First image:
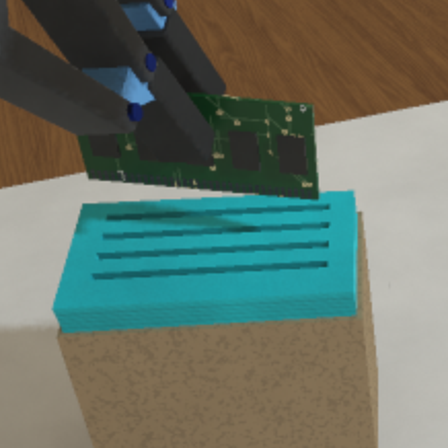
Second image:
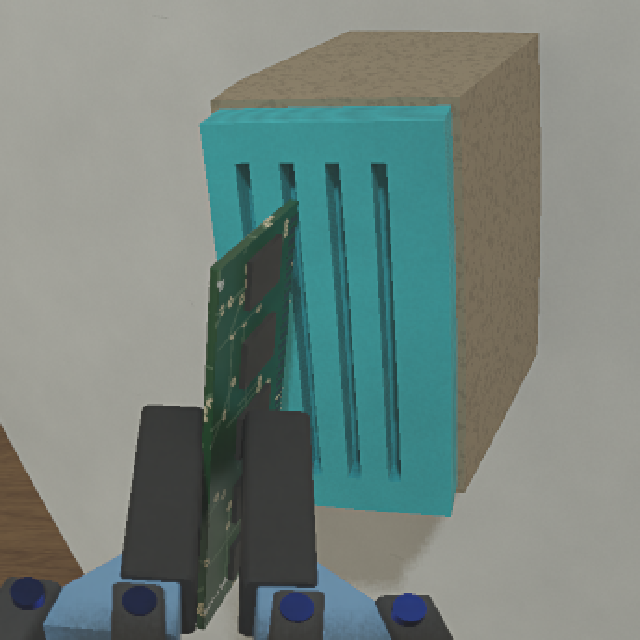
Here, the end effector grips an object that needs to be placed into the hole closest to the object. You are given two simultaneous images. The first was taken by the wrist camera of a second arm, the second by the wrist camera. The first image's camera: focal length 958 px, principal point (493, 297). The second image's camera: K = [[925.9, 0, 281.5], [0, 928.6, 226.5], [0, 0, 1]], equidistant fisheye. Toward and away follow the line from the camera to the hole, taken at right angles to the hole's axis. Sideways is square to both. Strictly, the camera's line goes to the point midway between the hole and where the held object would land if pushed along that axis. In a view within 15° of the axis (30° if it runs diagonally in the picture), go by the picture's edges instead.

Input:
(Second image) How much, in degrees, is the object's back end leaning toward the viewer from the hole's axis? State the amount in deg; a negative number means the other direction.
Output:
1
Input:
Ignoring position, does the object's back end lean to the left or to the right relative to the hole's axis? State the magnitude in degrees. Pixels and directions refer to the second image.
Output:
5 degrees left
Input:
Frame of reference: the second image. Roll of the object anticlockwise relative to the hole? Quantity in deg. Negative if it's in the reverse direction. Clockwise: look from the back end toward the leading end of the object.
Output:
-9
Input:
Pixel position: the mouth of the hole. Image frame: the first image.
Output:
(216, 230)
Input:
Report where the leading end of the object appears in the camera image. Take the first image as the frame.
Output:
(204, 188)
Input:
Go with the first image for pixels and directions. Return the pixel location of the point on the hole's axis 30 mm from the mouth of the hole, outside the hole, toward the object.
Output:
(196, 157)
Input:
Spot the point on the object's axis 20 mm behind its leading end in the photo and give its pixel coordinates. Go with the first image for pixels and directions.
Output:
(195, 133)
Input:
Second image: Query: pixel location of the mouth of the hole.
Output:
(302, 332)
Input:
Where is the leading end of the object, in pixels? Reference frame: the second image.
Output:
(279, 378)
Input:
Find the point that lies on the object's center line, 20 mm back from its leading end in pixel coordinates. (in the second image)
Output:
(238, 432)
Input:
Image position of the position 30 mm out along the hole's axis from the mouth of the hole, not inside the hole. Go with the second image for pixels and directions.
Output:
(258, 412)
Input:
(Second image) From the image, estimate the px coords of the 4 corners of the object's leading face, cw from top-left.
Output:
(289, 206), (298, 208), (271, 520), (263, 518)
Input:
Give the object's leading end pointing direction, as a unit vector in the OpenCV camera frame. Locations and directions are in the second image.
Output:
[0.35, -0.31, 0.88]
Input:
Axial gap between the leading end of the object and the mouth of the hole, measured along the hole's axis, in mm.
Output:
18.1 mm
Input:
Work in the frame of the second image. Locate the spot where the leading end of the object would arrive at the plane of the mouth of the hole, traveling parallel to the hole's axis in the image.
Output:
(304, 332)
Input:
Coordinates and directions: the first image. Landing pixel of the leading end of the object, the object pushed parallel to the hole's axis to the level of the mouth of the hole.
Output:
(215, 231)
